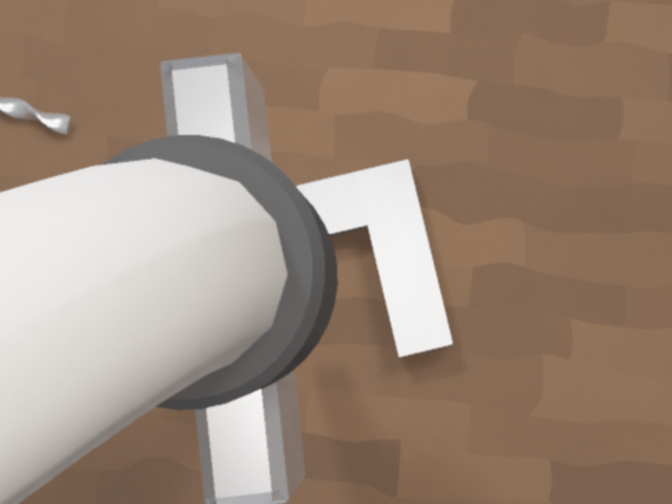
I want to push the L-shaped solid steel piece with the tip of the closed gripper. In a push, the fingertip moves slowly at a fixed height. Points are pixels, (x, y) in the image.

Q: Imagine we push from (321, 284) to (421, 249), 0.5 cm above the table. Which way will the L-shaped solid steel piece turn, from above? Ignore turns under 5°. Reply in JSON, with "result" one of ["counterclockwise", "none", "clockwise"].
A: {"result": "counterclockwise"}
